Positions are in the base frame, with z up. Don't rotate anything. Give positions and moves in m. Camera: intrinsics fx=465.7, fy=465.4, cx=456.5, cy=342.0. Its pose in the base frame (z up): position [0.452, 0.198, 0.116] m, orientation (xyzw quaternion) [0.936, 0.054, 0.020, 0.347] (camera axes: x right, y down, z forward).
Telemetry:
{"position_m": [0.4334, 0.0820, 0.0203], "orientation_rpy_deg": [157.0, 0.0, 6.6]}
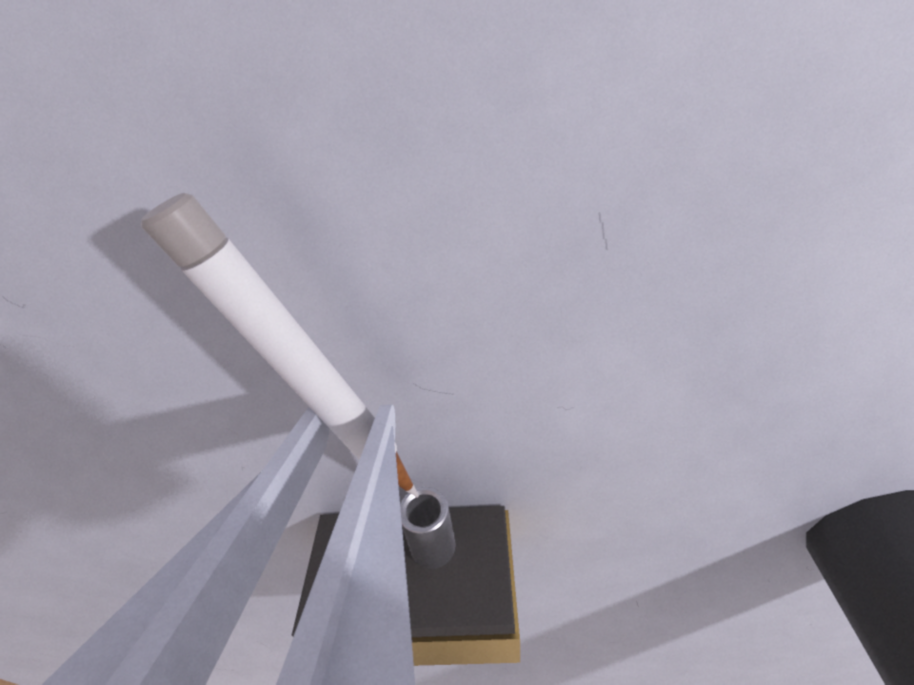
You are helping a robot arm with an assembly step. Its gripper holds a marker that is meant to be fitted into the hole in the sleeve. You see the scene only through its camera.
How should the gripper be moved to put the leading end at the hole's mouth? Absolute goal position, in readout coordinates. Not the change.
[0.4364, 0.0665, 0.0162]
